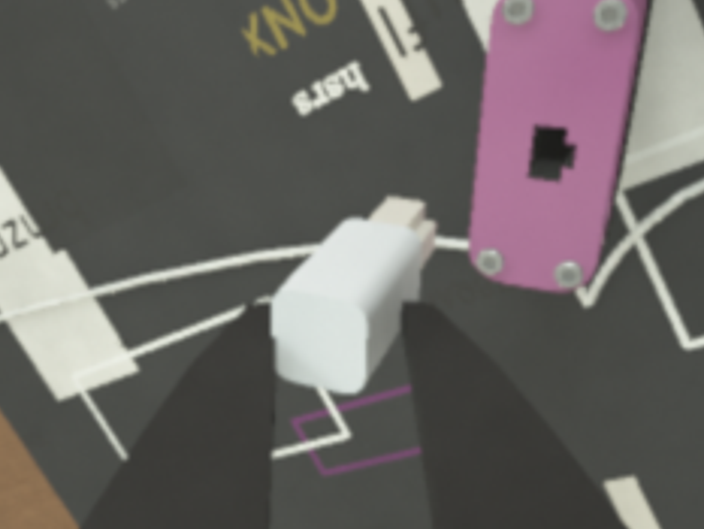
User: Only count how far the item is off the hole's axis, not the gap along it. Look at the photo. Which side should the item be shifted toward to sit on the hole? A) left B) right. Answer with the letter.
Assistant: B
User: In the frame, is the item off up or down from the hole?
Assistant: down
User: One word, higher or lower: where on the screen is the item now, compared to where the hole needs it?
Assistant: lower
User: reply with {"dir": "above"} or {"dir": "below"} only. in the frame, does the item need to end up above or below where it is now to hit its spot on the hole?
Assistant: {"dir": "above"}
